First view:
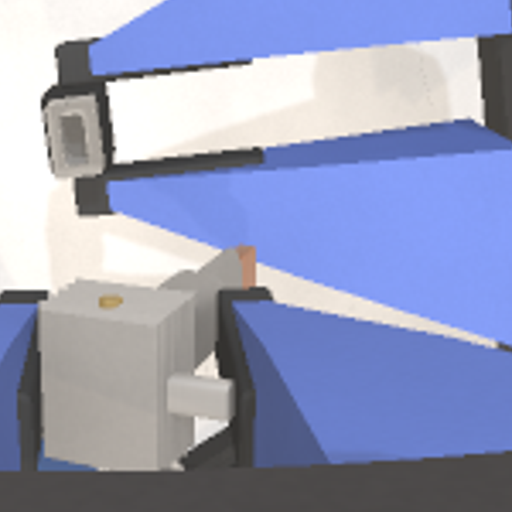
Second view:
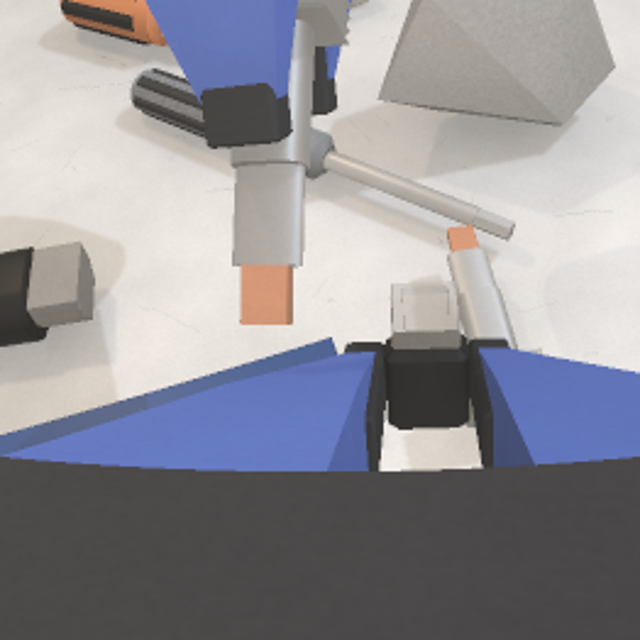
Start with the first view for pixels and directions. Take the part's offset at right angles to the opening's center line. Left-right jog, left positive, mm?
24.9 mm
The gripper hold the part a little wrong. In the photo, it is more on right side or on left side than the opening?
Right side
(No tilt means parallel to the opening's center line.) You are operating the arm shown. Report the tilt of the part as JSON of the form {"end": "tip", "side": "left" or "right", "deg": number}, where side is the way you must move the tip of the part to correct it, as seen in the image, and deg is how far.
{"end": "tip", "side": "left", "deg": 24}
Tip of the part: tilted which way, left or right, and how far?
24° to the right
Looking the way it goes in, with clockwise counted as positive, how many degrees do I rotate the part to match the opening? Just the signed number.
-7
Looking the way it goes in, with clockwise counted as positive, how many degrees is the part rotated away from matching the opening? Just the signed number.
+7
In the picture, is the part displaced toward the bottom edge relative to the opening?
Yes
